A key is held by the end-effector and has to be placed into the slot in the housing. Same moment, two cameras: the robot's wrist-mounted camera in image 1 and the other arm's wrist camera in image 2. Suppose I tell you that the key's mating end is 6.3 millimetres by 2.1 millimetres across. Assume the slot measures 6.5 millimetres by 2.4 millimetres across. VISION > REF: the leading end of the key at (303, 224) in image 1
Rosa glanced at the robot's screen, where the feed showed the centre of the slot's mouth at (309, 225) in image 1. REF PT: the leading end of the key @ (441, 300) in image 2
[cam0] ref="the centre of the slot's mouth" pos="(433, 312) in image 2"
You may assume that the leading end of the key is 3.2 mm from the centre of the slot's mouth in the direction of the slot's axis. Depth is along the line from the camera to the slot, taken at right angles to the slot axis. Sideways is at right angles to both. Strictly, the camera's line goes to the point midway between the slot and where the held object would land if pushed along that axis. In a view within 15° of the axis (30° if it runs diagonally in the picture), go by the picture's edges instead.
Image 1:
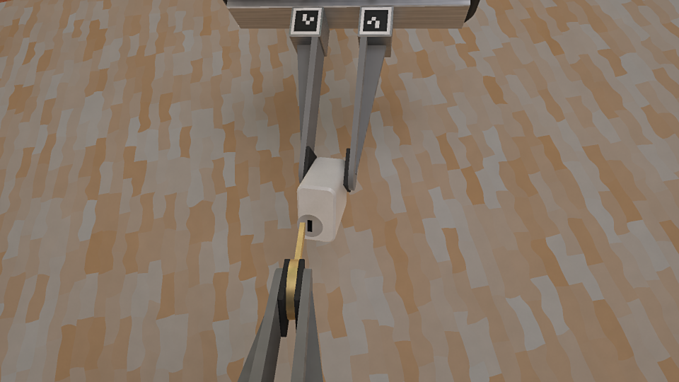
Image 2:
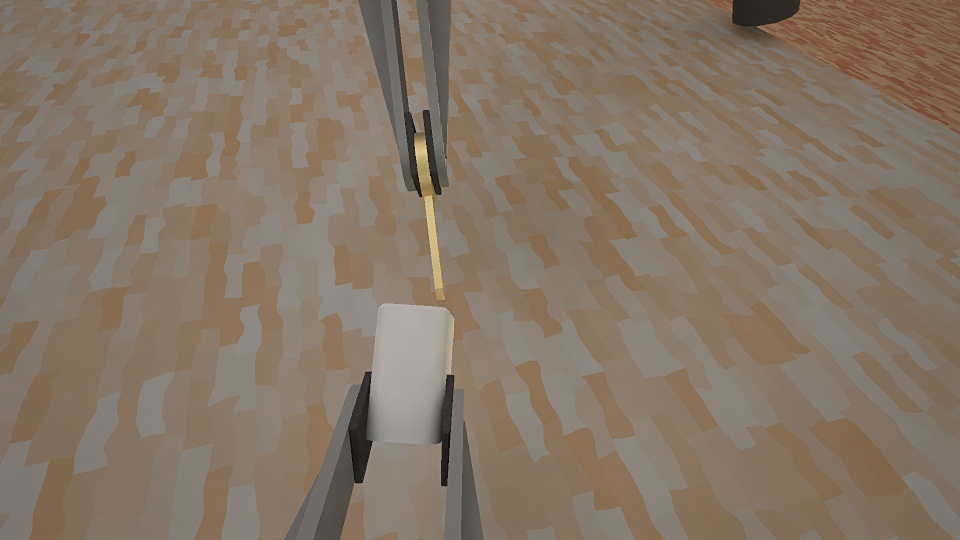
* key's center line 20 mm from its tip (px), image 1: (299, 253)
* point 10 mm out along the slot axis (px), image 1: (303, 239)
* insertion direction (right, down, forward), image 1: [0.19, -0.48, 0.86]
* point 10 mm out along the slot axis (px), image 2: (436, 277)
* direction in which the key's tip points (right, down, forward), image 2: [0.13, 0.98, -0.17]
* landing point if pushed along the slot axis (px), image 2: (440, 312)
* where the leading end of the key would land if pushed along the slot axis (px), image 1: (305, 220)
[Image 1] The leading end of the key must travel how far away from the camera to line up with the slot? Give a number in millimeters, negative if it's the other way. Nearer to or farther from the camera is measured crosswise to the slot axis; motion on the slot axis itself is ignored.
1.7
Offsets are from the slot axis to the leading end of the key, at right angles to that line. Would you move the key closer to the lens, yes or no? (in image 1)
No
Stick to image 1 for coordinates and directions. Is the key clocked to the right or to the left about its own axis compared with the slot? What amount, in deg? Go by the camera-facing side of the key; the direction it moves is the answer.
0 degrees
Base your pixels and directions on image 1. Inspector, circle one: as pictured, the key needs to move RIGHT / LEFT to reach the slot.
Right
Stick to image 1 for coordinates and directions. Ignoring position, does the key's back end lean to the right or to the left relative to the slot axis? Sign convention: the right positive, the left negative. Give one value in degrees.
11
